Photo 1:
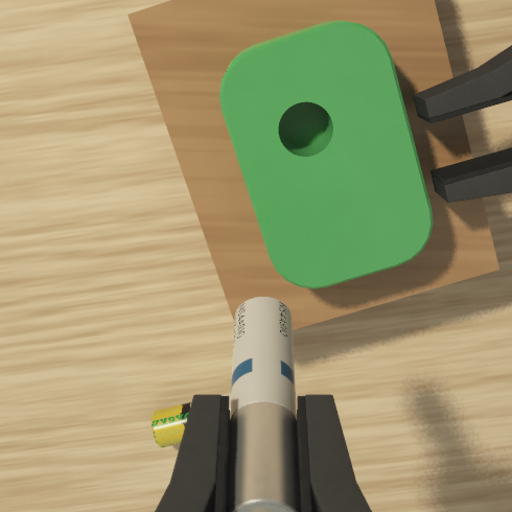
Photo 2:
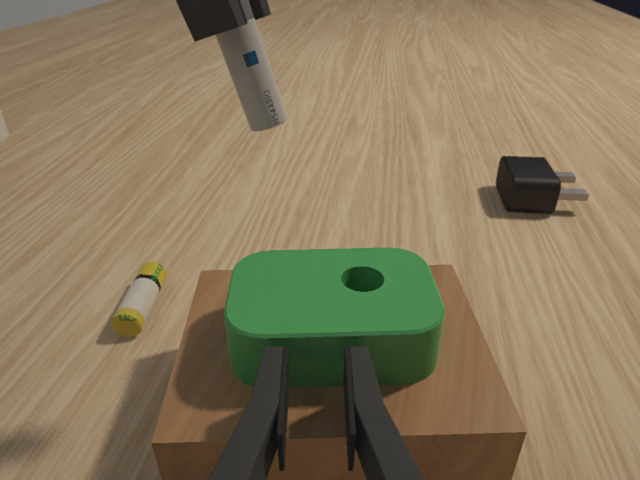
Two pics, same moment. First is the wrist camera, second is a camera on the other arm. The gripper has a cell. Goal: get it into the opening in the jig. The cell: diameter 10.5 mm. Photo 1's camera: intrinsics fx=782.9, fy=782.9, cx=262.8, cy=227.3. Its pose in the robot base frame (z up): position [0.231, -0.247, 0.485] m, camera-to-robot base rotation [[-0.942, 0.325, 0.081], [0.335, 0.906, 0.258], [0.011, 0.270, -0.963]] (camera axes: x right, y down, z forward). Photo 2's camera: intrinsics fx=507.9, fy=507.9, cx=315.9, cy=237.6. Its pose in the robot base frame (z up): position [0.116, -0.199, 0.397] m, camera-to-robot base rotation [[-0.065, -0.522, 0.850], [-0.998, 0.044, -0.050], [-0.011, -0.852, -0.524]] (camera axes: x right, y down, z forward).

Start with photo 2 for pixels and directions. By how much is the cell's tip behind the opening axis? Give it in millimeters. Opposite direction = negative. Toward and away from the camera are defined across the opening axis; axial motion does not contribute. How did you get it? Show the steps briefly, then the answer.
Tip at (269, 124), opening at (362, 278)
Gap along the axis ≈ 38.6 mm
Pushed straight in, it lands at (277, 246)
Its miss has a component of 33.4 px away from the viewer
Scale that way ≈ 1.92 px/mm
Offset = 33.4 / 1.92 = 17.4 mm
Answer: 17.4
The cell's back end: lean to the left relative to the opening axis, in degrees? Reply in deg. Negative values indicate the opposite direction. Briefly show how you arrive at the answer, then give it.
Tip at (269, 124)
20 mm back along its center line: (242, 49)
If it were straight, that would be at (264, 46)
The difference has a component of 23.0 px to the left
At about 4.0 px/mm, that's 23.0 / 4.0 = 5.8 mm
Its back end leans asin(5.8 / 20) = 17° that way, so its tip points to the right
Answer: 17
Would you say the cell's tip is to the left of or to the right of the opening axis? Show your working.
Tip at (269, 124), opening at (362, 278)
Gap along the axis ≈ 38.6 mm
Pushed straight in, it lands at (277, 246)
Its miss has a component of 84.9 px to the left
Scale that way ≈ 3.41 px/mm
Offset = 84.9 / 3.41 = 24.9 mm
Answer: left
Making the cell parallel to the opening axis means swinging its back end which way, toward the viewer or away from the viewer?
toward
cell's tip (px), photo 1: (263, 317)
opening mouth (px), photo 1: (305, 129)
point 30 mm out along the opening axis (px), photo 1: (316, 154)
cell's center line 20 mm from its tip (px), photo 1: (263, 397)
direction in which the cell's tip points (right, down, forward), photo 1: [0.00, -0.55, 0.84]
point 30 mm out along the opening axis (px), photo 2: (367, 180)
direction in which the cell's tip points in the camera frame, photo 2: [0.30, 0.86, 0.42]
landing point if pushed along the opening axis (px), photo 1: (261, 254)
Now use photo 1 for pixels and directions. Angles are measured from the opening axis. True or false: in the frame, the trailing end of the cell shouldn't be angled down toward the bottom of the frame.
True
